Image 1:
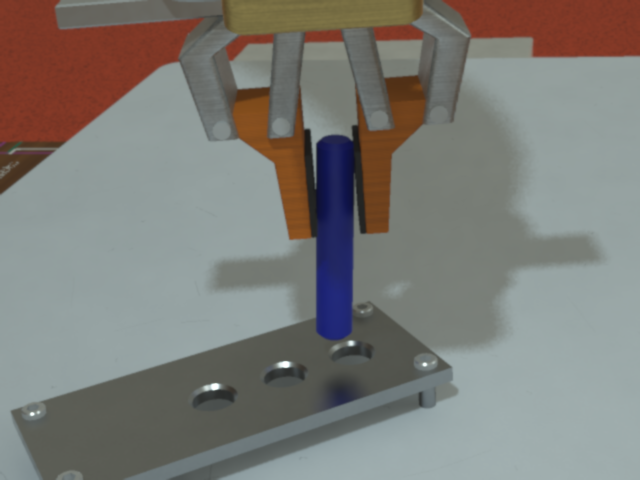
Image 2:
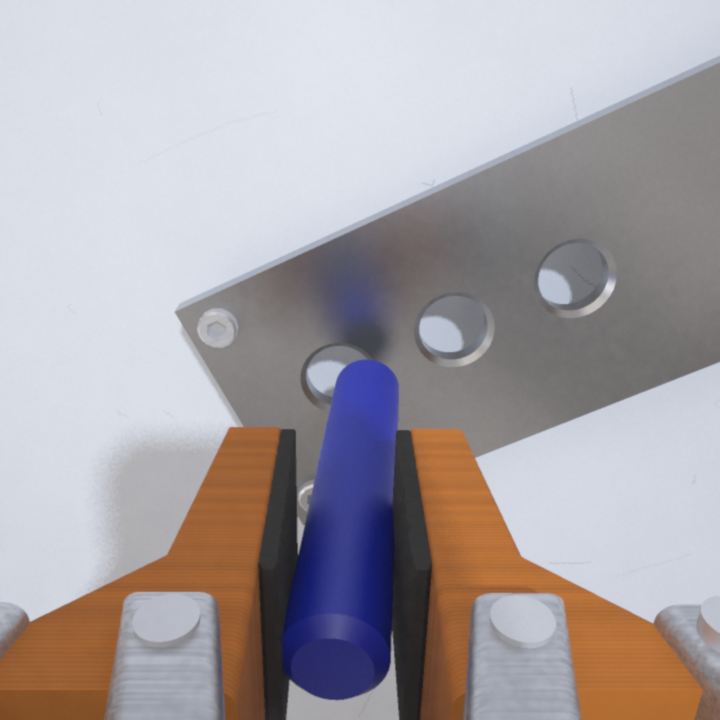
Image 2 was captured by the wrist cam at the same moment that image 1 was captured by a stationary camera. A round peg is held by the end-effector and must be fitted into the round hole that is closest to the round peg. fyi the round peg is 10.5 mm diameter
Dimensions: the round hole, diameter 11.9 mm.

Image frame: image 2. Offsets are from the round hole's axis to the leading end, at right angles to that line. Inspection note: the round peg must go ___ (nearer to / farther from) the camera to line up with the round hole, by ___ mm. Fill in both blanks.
Farther from, 2.8 mm
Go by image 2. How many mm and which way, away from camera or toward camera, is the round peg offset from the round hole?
2.8 mm toward the camera.
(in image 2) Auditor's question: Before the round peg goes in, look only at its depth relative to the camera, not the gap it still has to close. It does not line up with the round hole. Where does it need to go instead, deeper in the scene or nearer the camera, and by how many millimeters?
Deeper in the scene, 2.8 mm
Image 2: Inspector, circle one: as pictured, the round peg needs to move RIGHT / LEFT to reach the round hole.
Left
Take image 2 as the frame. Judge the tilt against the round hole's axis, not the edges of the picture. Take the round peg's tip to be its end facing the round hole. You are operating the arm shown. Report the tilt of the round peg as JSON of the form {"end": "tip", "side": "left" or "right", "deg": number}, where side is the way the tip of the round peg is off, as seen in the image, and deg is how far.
{"end": "tip", "side": "right", "deg": 4.6}
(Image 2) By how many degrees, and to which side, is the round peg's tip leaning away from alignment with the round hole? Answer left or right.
4.6 degrees, right
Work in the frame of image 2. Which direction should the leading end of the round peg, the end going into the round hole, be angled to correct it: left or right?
left
